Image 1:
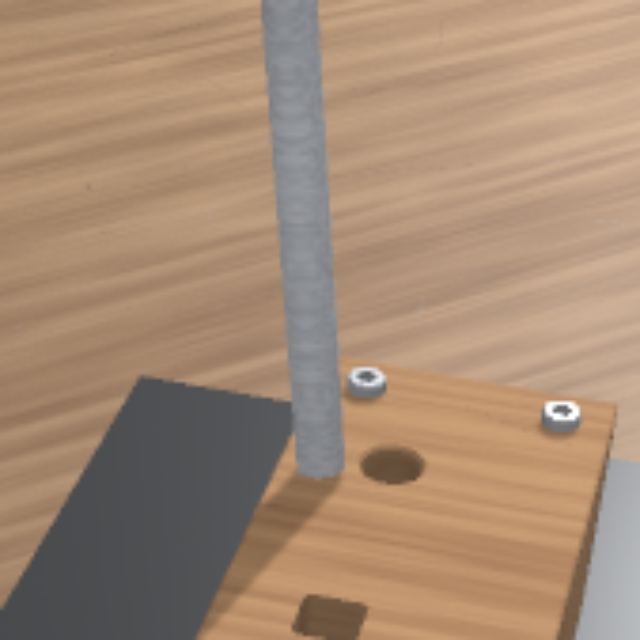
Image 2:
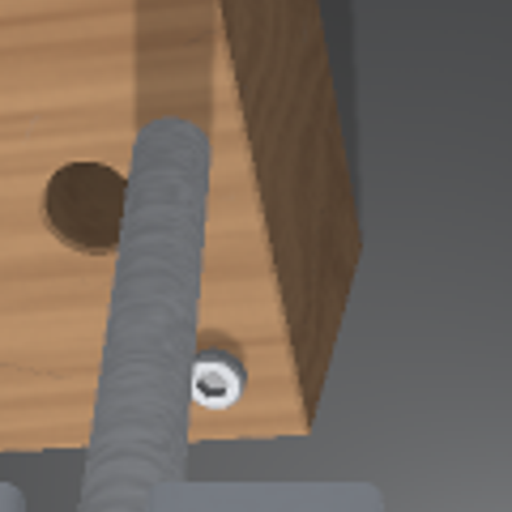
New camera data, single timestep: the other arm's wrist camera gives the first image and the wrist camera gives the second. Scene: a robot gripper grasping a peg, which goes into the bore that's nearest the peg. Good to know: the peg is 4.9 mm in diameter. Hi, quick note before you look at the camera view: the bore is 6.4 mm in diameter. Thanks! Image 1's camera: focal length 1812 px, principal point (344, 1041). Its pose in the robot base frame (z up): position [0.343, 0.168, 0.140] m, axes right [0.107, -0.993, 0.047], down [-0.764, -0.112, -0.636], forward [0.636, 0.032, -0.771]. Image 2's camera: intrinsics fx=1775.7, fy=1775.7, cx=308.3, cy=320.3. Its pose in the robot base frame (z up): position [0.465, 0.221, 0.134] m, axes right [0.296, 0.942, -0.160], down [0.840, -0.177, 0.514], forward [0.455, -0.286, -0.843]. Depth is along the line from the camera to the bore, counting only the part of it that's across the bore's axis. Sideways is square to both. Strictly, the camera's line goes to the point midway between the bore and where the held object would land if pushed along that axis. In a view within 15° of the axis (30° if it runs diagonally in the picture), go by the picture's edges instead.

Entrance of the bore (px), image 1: (391, 464)
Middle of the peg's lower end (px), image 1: (321, 467)
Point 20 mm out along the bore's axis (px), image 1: (406, 276)
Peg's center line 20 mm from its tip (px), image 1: (307, 263)
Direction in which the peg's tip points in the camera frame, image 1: [0.06, 0.75, 0.66]
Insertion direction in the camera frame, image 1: [-0.05, 0.64, 0.77]
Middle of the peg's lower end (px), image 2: (172, 151)
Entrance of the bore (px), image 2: (90, 207)
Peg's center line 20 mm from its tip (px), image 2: (149, 348)
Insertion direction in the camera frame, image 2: [0.16, -0.51, 0.84]
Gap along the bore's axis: 0.6 mm
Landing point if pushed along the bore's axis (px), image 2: (174, 147)
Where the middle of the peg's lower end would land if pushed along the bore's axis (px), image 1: (320, 473)
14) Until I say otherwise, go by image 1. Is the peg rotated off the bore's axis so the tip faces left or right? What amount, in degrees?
6 deg right
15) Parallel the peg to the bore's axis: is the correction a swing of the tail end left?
No
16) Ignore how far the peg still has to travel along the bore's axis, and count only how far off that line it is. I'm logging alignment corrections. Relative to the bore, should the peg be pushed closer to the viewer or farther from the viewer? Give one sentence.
It should be pushed farther from the viewer.
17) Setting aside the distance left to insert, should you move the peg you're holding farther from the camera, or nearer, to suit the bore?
Farther
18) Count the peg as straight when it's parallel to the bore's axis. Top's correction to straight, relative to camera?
9° toward the camera.
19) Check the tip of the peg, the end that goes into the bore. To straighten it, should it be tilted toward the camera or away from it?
Away from it
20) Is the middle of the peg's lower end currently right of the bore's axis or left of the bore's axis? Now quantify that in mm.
7.2 mm left
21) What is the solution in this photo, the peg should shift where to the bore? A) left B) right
B
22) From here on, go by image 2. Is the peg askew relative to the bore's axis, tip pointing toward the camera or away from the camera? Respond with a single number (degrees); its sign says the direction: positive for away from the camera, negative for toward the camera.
-1
